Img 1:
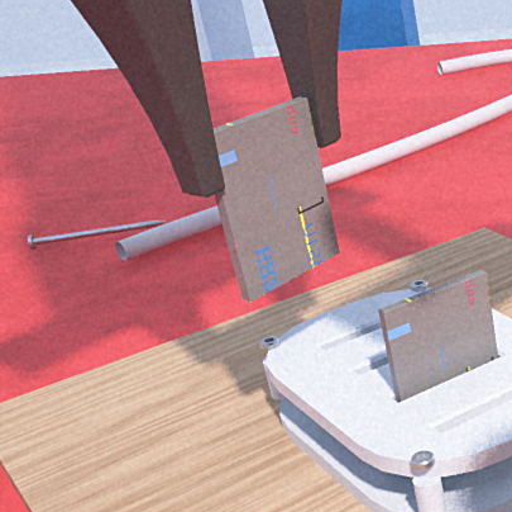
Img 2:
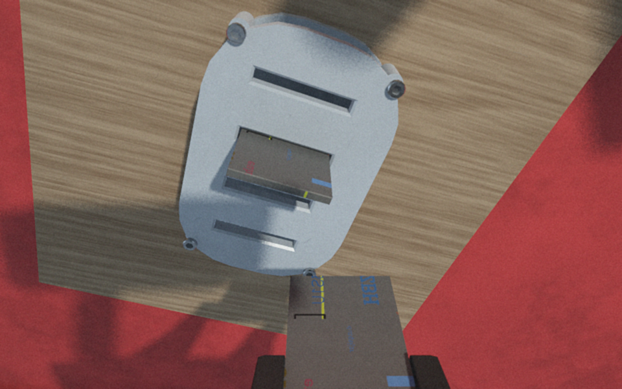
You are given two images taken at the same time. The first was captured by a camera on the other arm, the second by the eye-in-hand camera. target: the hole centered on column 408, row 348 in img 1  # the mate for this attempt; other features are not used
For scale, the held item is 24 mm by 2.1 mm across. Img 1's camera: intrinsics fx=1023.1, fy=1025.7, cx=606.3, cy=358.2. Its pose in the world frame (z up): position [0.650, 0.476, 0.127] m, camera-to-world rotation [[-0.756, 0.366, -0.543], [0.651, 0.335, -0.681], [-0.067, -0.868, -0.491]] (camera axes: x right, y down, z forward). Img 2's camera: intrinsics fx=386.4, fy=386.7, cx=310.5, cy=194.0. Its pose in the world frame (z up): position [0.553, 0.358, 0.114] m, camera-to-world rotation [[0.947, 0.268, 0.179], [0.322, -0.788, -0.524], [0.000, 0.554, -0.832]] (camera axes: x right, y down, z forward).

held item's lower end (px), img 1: (293, 276)
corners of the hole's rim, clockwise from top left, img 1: (352, 367), (452, 326), (461, 330), (360, 373)
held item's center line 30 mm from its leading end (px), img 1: (257, 125)
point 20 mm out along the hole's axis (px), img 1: (392, 264)
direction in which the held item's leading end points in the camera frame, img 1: [0.07, 0.87, 0.49]
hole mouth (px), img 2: (269, 195)
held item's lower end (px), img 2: (339, 278)
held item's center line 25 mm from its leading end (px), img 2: (347, 375)
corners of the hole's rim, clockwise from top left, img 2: (226, 177), (313, 202), (309, 211), (223, 187)
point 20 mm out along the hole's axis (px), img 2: (261, 241)
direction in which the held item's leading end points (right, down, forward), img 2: [0.00, -0.55, 0.83]
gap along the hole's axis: 24.1 mm
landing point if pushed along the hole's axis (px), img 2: (334, 218)
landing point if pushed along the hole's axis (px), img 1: (318, 382)
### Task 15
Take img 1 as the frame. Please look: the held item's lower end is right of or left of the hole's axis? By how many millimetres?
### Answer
left, 19.5 mm
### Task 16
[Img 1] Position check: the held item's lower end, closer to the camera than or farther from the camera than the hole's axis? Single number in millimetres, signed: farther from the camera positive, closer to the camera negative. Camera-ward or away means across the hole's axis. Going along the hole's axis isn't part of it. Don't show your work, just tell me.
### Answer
-6.6
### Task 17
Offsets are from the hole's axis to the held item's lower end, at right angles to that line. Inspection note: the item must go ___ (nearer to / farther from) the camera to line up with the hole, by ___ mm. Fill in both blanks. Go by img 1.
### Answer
Farther from, 6.6 mm
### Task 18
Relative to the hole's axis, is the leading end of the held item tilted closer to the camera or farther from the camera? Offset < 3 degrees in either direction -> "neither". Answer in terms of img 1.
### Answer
neither
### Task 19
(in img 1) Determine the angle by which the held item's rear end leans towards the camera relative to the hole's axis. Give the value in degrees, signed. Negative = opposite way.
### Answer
0
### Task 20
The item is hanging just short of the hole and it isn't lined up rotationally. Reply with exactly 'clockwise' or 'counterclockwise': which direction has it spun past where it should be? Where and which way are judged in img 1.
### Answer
counterclockwise
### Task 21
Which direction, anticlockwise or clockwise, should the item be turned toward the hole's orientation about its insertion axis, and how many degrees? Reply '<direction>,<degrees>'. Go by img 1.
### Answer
clockwise,19
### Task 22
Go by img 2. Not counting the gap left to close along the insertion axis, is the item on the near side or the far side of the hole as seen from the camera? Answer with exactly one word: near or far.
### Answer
far
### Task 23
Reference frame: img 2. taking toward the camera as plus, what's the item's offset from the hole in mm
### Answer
-7.5 mm
